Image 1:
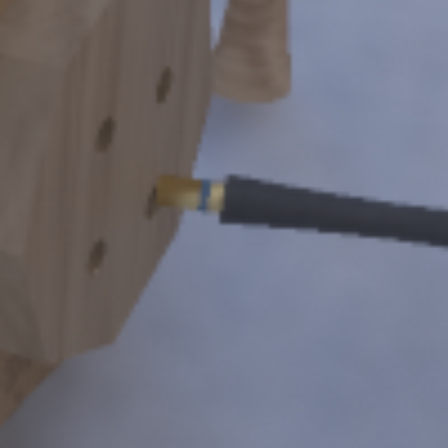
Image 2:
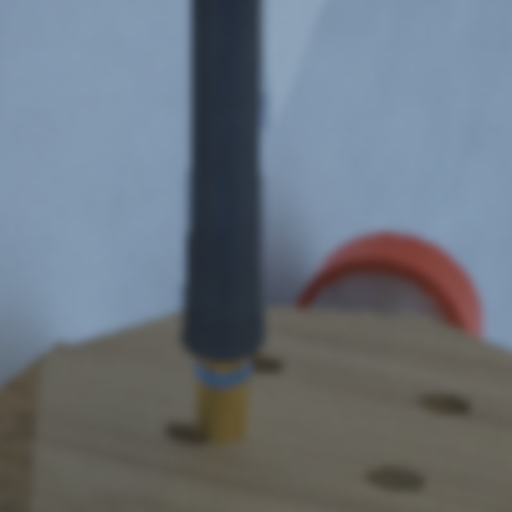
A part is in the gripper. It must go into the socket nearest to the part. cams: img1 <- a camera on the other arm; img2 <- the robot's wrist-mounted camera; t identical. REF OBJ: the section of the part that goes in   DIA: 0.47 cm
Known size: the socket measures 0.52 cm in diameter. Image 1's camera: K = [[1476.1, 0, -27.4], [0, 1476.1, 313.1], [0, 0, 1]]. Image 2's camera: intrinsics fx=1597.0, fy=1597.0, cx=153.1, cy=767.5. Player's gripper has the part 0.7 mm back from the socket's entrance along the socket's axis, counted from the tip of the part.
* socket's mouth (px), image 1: x=153, y=202
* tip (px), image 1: x=158, y=189
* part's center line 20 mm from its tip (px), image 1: x=295, y=208
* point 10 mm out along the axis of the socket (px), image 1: x=216, y=219
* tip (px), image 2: x=221, y=428
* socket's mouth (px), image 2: x=193, y=432
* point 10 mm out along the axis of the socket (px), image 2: x=203, y=323
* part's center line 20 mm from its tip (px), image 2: x=224, y=227
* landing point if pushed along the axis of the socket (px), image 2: x=221, y=436
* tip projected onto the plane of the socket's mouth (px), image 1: x=153, y=188

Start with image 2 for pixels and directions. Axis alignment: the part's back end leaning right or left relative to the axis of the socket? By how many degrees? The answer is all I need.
4 degrees left

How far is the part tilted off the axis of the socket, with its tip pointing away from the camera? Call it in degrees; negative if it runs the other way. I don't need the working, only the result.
15

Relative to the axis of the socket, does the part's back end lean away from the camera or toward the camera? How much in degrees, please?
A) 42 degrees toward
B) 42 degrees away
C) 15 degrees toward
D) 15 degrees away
C
